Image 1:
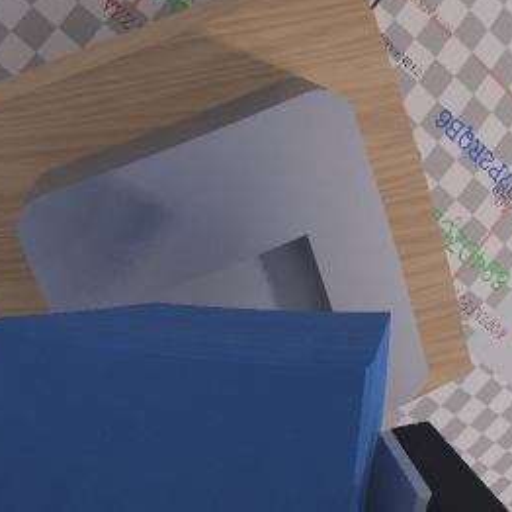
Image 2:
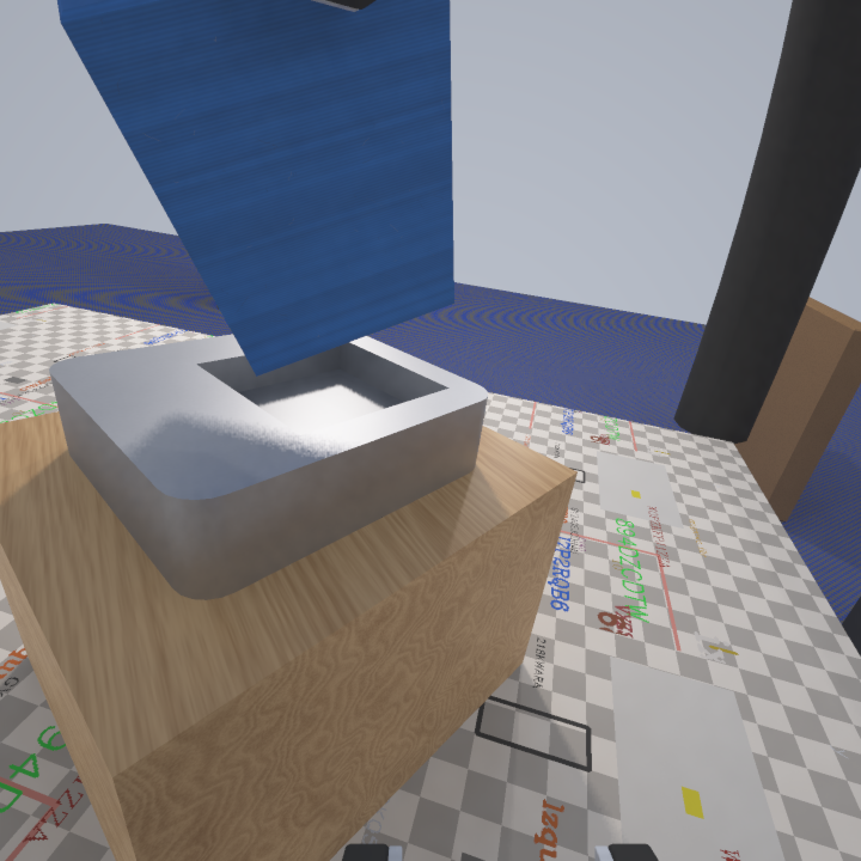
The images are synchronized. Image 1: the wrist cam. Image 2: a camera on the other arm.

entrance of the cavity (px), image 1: (238, 360)
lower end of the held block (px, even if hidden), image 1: (260, 423)
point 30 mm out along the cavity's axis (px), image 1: (258, 421)
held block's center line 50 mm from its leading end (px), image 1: (194, 486)
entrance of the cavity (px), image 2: (325, 376)
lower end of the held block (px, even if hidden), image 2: (326, 276)
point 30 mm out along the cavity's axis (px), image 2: (327, 280)
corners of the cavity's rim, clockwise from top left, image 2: (195, 364), (340, 338), (449, 388), (300, 435)
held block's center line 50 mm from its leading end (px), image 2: (272, 87)
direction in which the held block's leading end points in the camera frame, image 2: [0.05, 0.52, 0.85]
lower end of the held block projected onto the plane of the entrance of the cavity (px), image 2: (324, 376)
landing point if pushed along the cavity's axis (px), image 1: (238, 360)
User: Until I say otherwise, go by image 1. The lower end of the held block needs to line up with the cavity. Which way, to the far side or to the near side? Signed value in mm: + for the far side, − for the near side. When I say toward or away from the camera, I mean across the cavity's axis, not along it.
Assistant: 0
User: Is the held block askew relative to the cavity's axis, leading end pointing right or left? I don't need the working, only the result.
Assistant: right
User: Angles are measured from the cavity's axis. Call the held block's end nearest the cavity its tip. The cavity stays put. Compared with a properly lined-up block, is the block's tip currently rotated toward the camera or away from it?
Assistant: The tip is rotated 29° away from the camera.
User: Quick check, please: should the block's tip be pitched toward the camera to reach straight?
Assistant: Yes
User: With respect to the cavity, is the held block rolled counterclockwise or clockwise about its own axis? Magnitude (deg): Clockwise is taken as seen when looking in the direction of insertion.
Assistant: clockwise, 21°
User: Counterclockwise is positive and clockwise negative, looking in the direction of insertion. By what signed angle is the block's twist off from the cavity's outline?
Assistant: -21°
